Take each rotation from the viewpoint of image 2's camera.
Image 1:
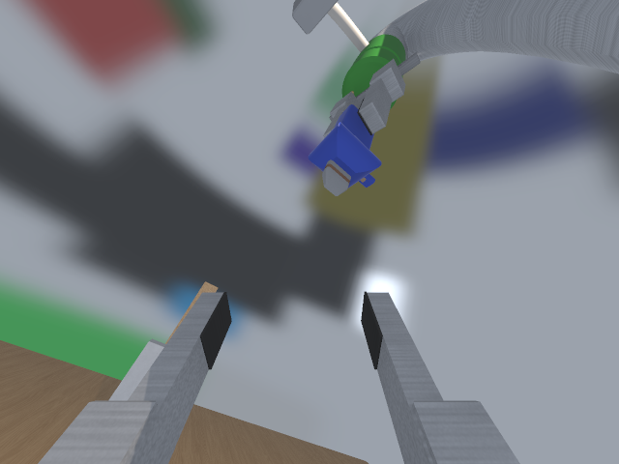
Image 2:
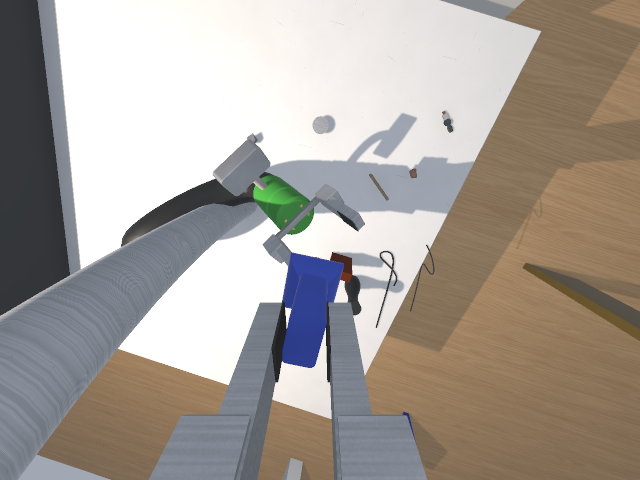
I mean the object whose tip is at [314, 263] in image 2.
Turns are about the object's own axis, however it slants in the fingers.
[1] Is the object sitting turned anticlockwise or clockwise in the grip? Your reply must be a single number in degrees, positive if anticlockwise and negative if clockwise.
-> -12

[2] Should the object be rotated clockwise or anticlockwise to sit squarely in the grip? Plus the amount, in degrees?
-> 12° anticlockwise
